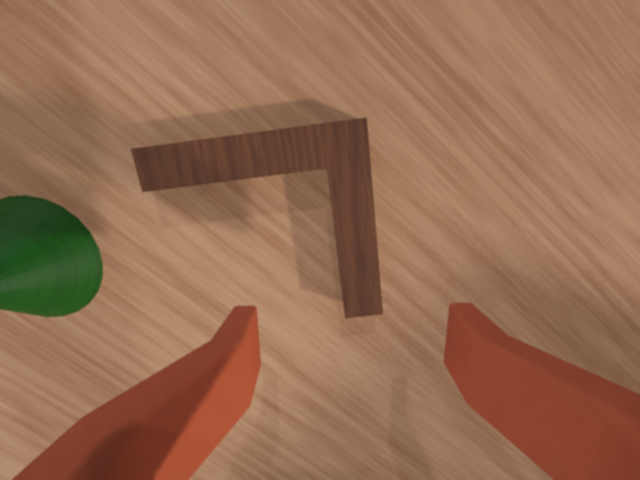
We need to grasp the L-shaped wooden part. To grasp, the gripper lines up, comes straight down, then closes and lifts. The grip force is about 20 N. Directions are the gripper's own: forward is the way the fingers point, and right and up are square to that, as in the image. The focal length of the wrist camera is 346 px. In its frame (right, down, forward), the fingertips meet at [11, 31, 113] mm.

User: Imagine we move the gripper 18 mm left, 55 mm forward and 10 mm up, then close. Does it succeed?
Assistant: No.
